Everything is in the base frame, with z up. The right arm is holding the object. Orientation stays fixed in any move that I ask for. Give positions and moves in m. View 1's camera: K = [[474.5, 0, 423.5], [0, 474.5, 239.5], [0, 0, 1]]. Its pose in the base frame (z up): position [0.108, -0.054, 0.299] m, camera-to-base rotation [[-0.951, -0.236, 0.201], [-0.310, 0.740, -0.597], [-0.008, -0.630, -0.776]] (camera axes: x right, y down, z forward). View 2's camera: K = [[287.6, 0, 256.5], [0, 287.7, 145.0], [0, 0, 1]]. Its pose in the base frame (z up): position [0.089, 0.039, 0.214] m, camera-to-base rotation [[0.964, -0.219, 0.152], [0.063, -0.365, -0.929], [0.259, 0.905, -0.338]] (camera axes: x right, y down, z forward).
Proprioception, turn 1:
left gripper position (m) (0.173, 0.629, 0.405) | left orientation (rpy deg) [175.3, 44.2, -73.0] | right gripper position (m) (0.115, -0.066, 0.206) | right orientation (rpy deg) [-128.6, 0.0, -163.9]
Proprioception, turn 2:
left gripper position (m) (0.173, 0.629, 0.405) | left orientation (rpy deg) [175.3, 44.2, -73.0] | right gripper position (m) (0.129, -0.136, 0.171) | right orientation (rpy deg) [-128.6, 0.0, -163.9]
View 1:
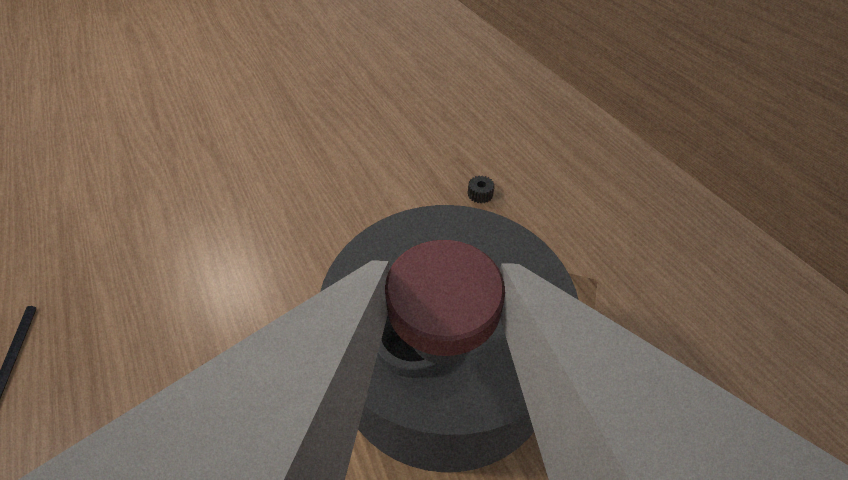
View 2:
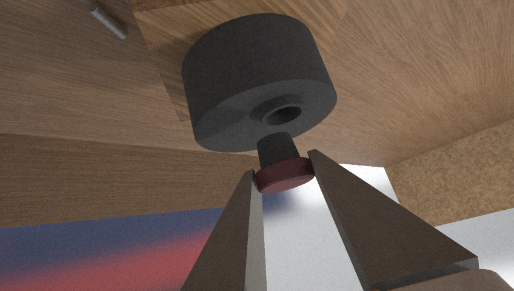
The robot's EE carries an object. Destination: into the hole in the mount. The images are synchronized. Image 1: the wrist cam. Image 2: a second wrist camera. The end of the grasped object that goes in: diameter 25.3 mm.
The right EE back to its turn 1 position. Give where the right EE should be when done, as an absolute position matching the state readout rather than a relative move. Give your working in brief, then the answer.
Now at (0.129, -0.136, 0.171)
Move by (-0.014, 0.070, 0.035)
x: 0.129 - 0.014 = 0.115
y: -0.136 + 0.070 = -0.066
z: 0.171 + 0.035 = 0.206
Answer: (0.115, -0.066, 0.206)
